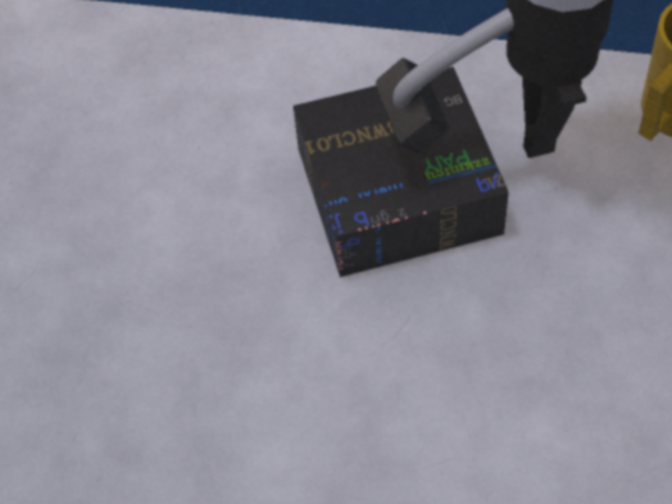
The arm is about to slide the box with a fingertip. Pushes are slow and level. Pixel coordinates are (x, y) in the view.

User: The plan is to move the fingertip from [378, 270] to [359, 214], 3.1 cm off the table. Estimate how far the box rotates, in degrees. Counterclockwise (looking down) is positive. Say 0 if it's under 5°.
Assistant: -14

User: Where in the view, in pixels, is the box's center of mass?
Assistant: [398, 169]
